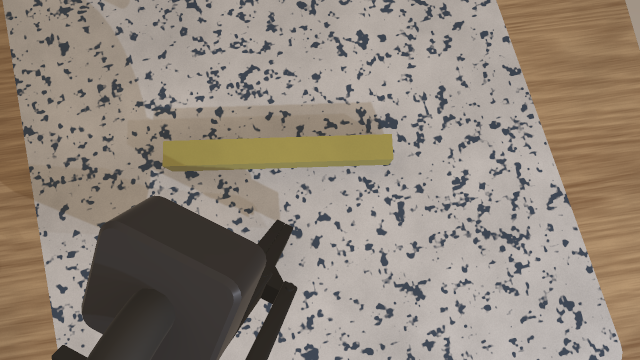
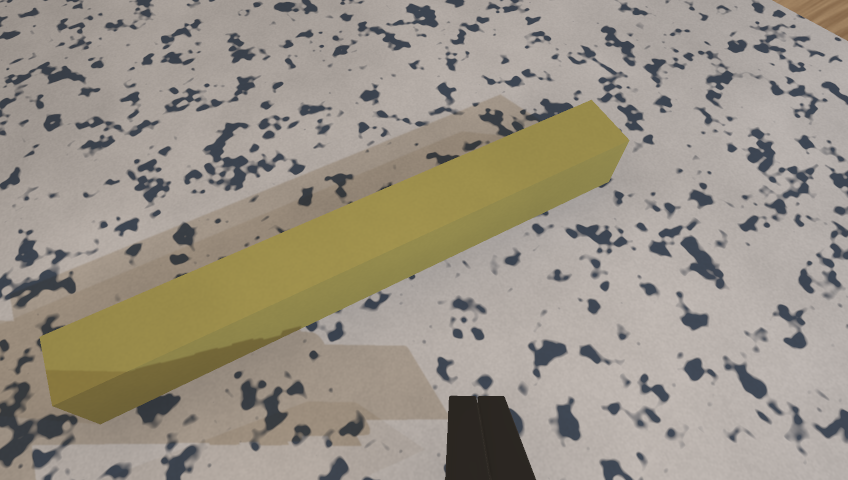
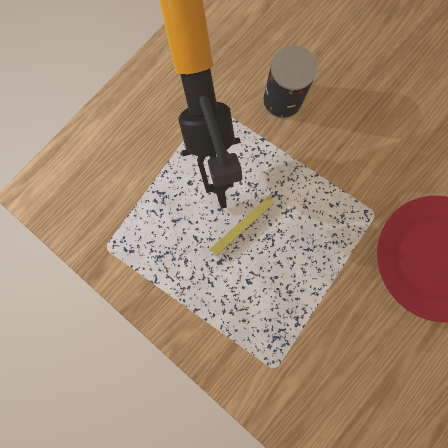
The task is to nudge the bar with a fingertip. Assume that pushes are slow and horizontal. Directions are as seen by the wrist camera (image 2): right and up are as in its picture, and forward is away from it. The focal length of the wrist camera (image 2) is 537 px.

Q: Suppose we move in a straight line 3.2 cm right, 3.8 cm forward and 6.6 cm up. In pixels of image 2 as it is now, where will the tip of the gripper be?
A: [581, 132]

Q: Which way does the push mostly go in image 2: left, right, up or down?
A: up

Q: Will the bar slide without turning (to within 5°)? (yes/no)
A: no
